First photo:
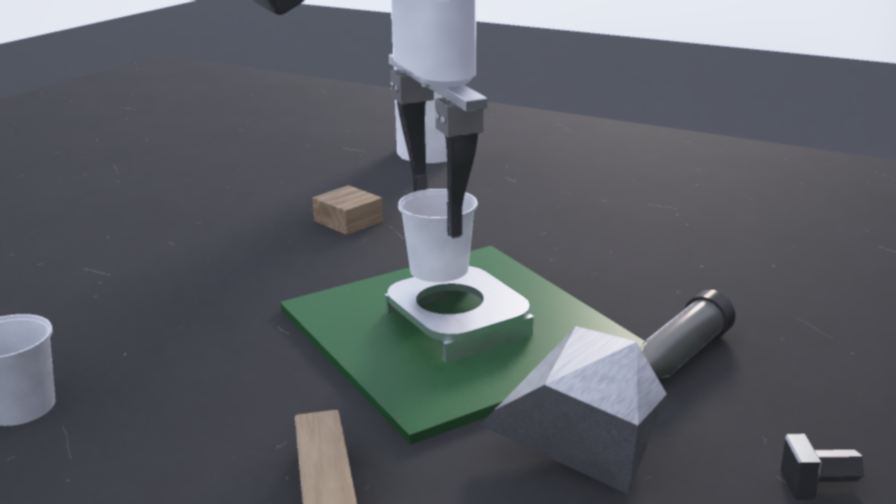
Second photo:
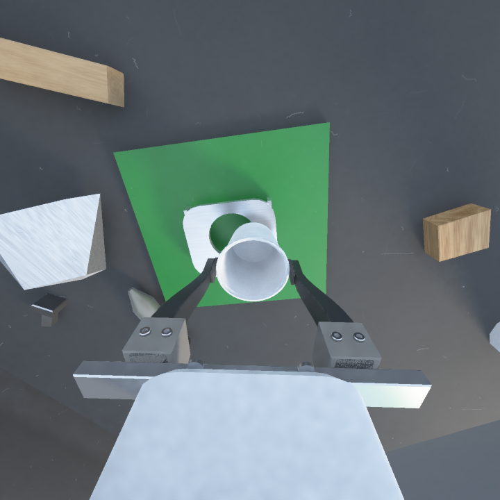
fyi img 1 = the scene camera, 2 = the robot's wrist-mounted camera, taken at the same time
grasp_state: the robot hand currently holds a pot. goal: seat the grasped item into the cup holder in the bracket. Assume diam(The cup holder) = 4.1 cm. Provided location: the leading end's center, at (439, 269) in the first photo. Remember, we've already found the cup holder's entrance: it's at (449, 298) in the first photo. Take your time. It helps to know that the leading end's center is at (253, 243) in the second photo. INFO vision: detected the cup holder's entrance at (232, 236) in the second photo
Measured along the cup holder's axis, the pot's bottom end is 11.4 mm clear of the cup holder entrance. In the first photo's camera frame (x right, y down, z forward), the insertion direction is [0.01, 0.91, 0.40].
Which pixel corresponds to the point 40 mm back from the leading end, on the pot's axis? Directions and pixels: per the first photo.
(437, 208)
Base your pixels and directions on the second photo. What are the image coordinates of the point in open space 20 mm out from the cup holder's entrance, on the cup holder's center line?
(230, 246)
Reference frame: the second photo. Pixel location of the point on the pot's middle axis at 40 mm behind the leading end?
(252, 268)
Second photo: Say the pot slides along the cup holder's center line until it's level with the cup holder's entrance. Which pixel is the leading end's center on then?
(253, 237)
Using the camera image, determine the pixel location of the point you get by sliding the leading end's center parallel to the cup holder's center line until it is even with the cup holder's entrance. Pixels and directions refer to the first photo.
(439, 286)
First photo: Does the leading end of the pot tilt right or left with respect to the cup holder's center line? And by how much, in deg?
0°
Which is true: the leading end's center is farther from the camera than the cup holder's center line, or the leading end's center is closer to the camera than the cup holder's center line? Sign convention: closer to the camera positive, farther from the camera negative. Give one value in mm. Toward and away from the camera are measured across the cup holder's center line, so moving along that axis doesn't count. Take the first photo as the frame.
-16.2
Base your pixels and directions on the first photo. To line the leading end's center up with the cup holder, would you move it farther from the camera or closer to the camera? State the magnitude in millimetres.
Closer, 16.2 mm
